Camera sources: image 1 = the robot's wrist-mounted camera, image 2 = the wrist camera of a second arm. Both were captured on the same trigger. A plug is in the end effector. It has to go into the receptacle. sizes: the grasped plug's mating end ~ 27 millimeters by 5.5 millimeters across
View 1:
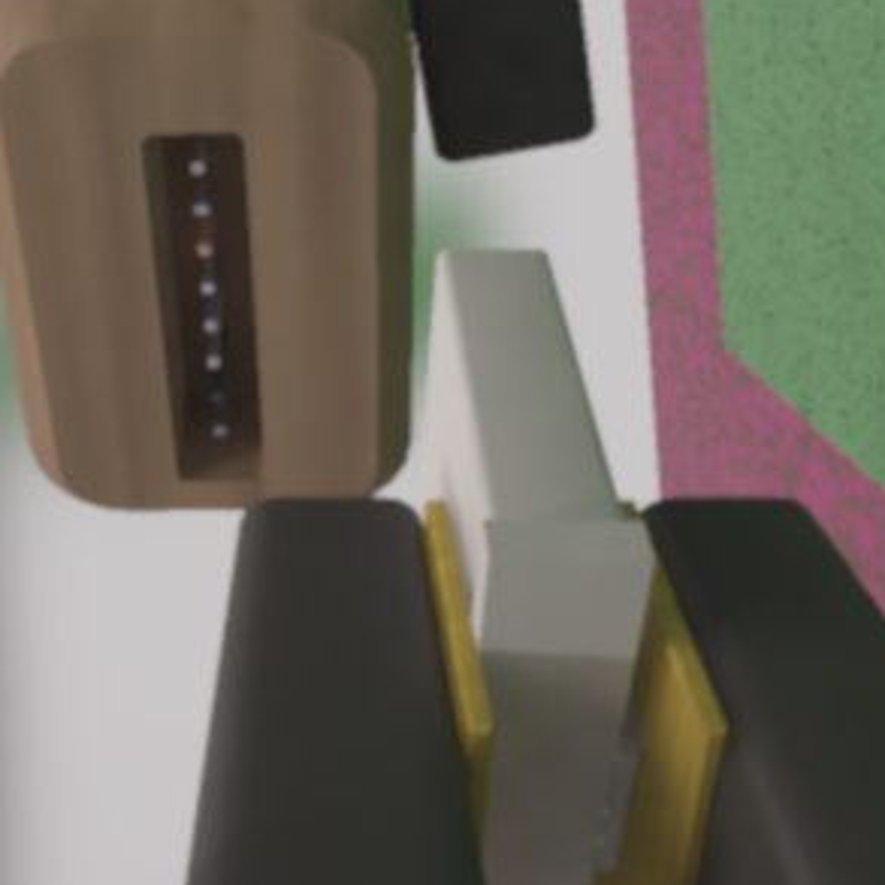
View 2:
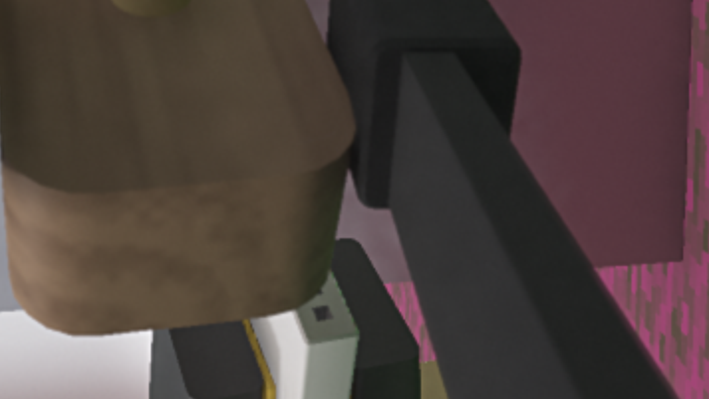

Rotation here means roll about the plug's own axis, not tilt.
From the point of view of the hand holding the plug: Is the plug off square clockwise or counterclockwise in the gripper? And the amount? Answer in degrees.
Counterclockwise, 0.1°
